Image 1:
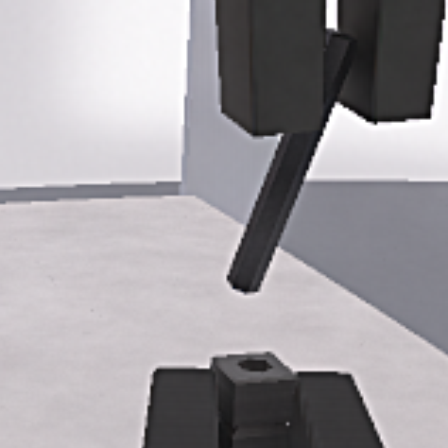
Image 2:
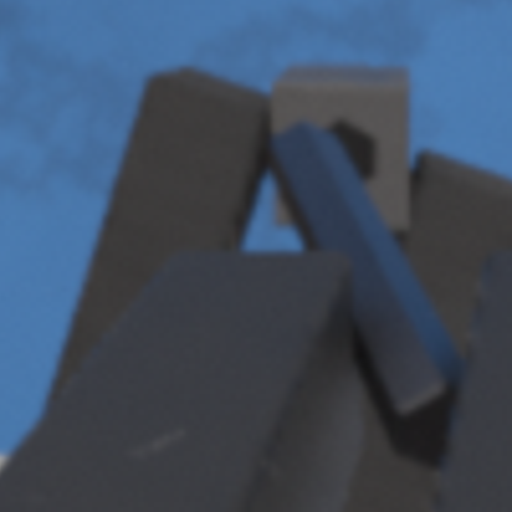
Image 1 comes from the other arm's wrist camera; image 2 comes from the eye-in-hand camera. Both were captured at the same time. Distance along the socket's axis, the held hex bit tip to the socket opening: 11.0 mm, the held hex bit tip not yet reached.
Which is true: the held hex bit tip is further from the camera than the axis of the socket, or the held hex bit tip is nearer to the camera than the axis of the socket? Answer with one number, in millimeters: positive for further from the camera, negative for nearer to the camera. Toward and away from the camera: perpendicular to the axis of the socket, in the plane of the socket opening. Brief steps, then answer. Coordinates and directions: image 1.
Leading end at (241, 286), socket at (254, 365)
Gap along the axis ≈ 11.0 mm
Pushed straight in, it lands at (237, 363)
Its miss has a component of 1.2 px further from the camera
Scale that way ≈ 2.55 px/mm
Offset = 1.2 / 2.55 = 0.5 mm
Final answer: 0.5
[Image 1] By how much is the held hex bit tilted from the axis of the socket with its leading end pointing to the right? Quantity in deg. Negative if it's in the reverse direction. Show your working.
Leading end at (241, 286)
30 mm back along its center line: (323, 81)
If it were straight, that would be at (254, 63)
The difference has a component of 69.8 px to the right
At about 8.0 px/mm, that's 69.8 / 8.0 = 8.7 mm
Its rear end leans asin(8.7 / 30) = 17° that way, so its leading end points to the left
Final answer: -17
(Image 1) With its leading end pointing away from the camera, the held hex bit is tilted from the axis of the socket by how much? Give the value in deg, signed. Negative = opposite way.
8
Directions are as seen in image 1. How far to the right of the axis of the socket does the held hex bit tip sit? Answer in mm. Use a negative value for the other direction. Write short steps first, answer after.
Leading end at (241, 286), socket at (254, 365)
Gap along the axis ≈ 11.0 mm
Pushed straight in, it lands at (237, 363)
Its miss has a component of 17.7 px to the left
Scale that way ≈ 7.22 px/mm
Offset = 17.7 / 7.22 = 2.5 mm
Final answer: -2.5
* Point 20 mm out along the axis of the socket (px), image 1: (263, 223)
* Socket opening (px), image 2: (341, 157)
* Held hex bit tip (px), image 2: (302, 154)
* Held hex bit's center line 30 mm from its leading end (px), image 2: (409, 366)
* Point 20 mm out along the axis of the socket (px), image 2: (330, 194)
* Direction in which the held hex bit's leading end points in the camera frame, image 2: [-0.33, -0.44, 0.84]
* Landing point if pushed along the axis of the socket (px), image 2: (310, 137)
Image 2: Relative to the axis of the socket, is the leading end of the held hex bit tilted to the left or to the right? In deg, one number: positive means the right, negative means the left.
-12
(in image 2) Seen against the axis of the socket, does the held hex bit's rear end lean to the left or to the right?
Right
